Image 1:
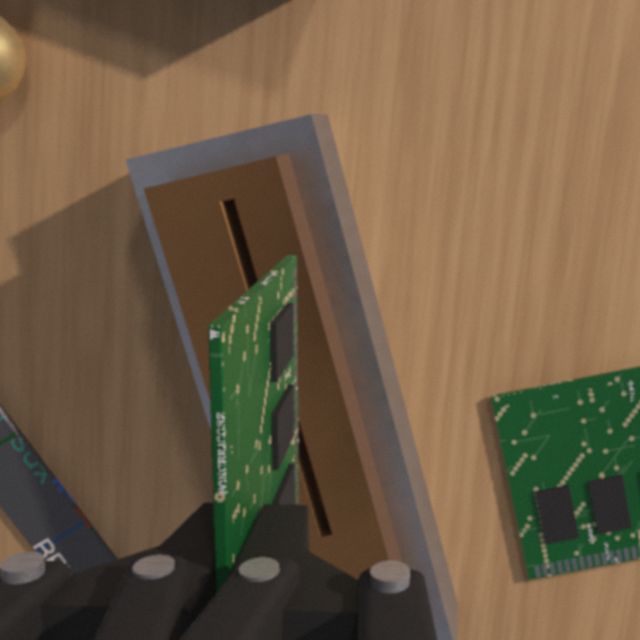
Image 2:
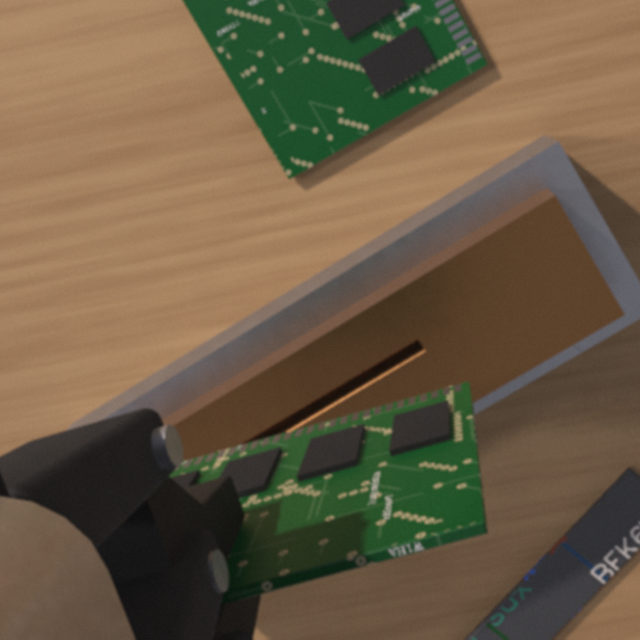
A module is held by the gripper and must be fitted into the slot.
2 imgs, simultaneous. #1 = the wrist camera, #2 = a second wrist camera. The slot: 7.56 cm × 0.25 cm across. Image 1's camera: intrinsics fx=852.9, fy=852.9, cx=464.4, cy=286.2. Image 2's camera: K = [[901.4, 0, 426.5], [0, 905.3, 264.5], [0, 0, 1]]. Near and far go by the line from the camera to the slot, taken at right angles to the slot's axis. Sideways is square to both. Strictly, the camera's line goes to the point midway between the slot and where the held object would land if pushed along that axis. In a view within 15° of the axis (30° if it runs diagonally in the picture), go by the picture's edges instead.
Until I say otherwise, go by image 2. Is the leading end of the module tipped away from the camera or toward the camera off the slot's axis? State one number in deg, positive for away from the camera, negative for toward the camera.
1

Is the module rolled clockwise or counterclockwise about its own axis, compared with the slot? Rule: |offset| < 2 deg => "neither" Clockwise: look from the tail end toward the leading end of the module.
Clockwise

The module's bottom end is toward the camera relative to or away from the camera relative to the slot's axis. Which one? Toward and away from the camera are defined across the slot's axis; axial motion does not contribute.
Toward

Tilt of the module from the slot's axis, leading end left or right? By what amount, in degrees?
1 deg right
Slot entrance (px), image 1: (279, 375)
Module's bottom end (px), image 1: (294, 457)
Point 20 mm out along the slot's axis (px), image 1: (257, 407)
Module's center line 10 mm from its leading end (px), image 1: (284, 480)
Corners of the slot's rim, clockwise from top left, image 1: (222, 205), (234, 202), (331, 532), (320, 534)
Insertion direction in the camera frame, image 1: [-0.01, -0.20, 0.98]
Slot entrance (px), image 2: (262, 439)
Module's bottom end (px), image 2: (261, 443)
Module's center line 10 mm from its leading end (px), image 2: (250, 466)
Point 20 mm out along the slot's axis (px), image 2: (242, 482)
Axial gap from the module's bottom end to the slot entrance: 25.6 mm
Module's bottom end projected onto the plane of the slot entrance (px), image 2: (284, 393)
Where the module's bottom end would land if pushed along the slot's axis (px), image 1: (316, 409)
